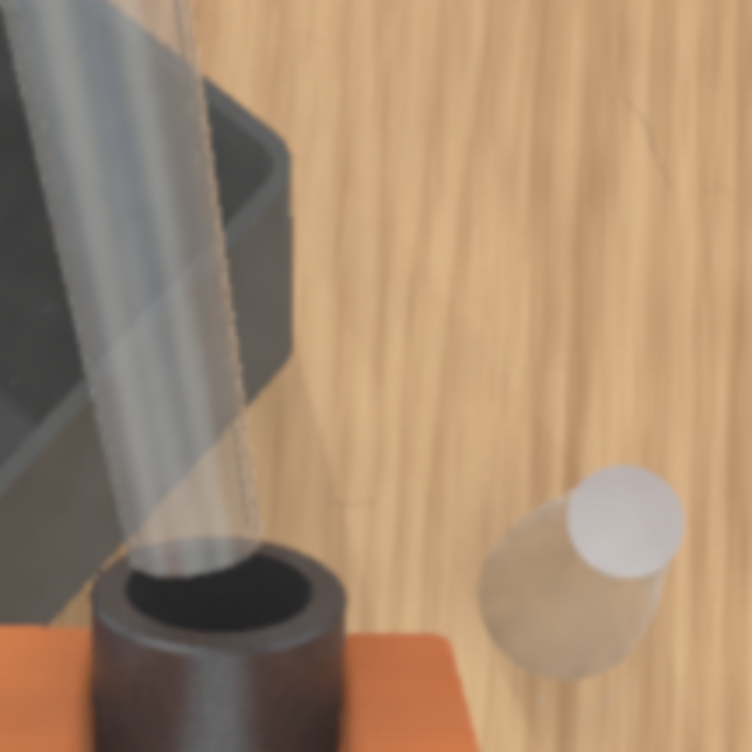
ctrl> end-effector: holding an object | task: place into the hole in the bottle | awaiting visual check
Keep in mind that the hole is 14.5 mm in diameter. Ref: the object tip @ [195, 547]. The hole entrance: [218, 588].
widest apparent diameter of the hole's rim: 189 px
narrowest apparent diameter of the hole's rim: 85 px
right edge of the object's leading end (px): [261, 537]
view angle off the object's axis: 68 deg
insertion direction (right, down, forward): [-0.01, 0.92, 0.40]
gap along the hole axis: 5.7 mm
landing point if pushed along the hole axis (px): [194, 617]
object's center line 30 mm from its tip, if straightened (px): [199, 133]
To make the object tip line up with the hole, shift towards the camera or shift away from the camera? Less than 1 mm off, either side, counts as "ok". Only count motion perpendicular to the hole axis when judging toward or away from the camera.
away
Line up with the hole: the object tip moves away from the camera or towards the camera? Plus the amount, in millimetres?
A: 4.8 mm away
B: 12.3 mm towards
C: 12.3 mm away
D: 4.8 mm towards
A
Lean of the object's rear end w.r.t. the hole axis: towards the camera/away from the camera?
away
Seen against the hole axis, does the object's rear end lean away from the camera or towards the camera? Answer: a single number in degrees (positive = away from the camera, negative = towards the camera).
3
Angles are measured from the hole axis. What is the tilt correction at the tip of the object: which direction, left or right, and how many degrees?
Left, 10°
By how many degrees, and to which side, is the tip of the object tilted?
10° to the right
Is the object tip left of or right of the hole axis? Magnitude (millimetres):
left, 1.8 mm
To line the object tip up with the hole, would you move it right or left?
right
